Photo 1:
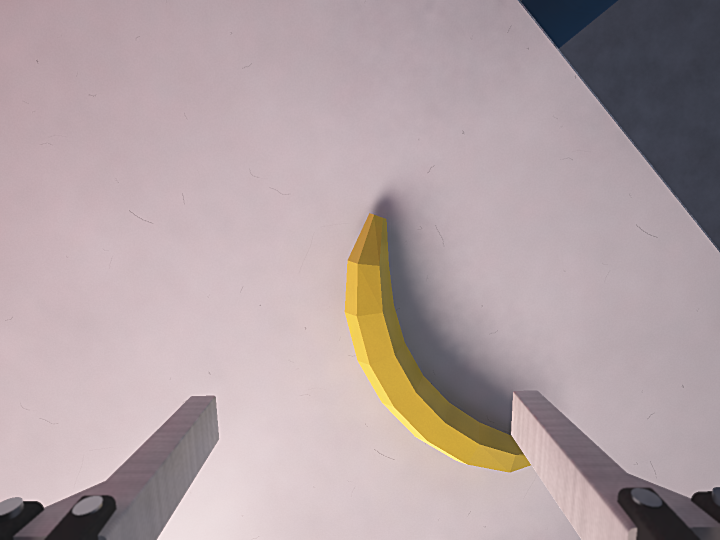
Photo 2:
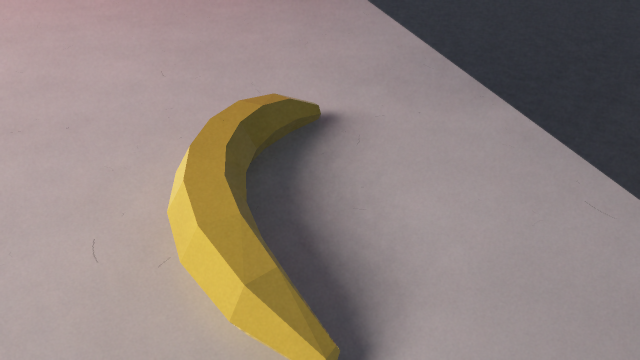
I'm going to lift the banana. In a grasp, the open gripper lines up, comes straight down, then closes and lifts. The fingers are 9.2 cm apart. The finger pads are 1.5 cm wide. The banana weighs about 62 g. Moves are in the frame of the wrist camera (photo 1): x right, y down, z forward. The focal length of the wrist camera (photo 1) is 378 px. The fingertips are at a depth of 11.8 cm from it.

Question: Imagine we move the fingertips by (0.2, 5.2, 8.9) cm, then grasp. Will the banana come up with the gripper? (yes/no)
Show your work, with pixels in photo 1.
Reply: Open fingertips: (283, 450) and (451, 447)
Their height above the table: 1.3 cm
Way in: a finger hits the banana at (456, 446).
Answer: no
